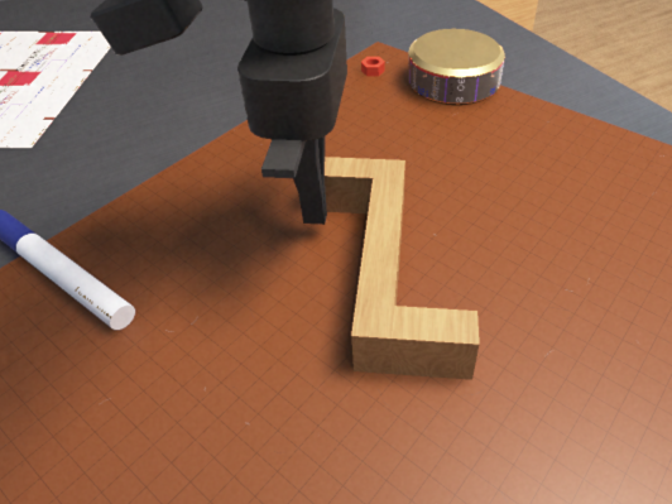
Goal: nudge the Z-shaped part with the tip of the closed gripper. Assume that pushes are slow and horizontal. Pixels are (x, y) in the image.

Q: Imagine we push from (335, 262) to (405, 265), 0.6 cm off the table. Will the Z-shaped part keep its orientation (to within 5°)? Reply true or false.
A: true
